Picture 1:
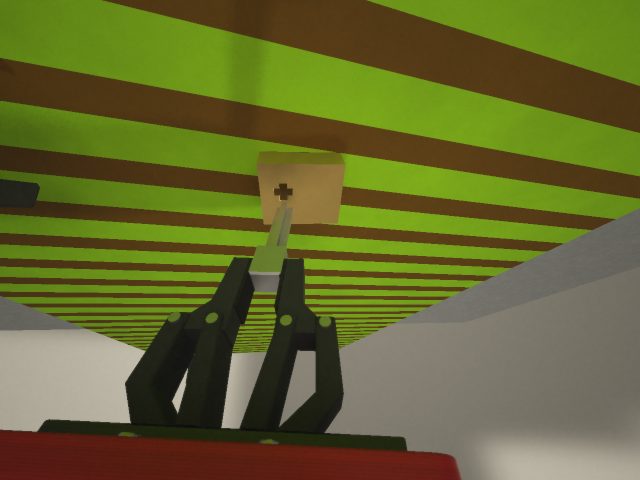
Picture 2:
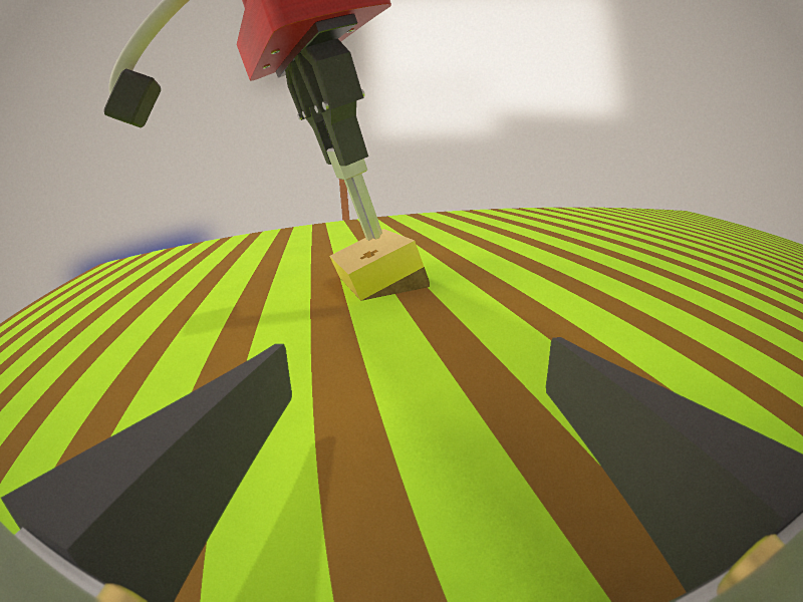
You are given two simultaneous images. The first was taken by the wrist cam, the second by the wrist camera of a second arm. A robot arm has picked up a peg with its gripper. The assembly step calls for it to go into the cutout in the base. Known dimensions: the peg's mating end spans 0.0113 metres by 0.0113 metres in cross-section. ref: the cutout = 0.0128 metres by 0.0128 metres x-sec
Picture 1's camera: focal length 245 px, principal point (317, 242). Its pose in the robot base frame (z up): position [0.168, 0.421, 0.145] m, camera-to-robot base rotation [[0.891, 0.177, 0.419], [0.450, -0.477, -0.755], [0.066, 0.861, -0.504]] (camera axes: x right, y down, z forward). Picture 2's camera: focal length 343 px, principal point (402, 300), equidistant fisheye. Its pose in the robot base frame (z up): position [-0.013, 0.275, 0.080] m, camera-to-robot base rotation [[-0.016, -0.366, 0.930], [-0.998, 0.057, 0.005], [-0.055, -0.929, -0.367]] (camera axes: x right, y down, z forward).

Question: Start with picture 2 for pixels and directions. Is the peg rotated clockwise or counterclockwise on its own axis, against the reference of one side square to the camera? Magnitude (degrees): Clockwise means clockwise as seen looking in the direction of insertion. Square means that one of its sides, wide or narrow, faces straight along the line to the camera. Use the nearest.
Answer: Hard to tell from this view: probably between 15° counterclockwise and 44° counterclockwise. I'd look again from closer, or from another side.
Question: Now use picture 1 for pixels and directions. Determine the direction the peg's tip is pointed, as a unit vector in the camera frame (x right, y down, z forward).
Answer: [0.04, -0.66, 0.75]
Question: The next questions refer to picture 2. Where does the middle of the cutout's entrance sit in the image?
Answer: (369, 254)
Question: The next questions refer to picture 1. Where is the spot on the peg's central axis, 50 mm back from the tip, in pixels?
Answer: (272, 260)
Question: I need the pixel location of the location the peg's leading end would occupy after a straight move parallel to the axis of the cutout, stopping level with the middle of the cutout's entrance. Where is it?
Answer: (285, 202)
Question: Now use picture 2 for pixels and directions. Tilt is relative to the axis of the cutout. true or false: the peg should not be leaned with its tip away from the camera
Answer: true
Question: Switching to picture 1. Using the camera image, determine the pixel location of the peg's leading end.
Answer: (285, 209)
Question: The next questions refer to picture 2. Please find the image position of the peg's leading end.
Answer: (374, 237)
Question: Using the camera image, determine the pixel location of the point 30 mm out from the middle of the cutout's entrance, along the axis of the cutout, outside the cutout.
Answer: (352, 214)
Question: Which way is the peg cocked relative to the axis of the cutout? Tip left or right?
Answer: left
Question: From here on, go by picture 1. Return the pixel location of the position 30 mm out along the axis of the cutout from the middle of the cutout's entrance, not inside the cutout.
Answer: (282, 216)
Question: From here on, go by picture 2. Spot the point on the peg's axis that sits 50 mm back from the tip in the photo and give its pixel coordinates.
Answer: (350, 168)
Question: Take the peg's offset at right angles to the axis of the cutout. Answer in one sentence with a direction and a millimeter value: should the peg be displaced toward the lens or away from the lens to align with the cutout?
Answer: It should be displaced 3.1 mm toward the lens.
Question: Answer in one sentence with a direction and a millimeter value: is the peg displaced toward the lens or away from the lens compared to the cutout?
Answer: It is displaced 3.1 mm away from the lens.
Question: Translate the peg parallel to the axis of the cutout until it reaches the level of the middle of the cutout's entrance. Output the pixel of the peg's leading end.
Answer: (379, 248)
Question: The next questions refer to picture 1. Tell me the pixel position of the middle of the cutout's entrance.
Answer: (283, 192)
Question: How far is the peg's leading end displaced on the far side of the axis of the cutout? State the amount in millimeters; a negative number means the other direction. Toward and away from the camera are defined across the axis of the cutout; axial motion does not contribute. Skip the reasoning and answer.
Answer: 8.5
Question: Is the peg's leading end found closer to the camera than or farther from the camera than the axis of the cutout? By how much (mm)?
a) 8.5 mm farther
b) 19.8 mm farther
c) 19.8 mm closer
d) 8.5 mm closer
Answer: a
